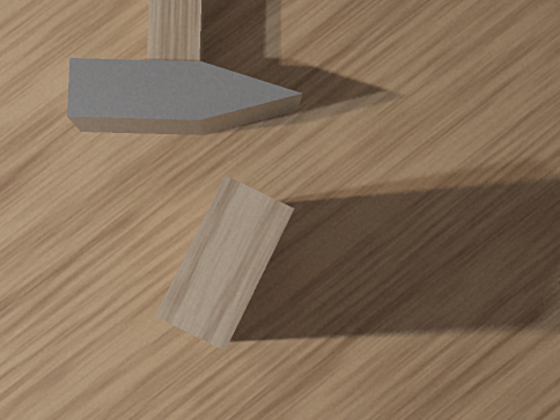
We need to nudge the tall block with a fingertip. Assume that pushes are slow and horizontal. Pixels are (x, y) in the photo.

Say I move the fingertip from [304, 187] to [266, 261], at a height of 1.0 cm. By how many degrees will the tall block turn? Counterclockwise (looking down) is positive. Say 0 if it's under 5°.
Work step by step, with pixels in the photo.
In the photo, it goes mostly down.
The center of mass is at [227, 268]. Projected to the push's height, it's at [229, 273].
The push's line passes right of the center of mass.
Pushing down, right of the center of mass, turns it clockwise.
Answer: -14
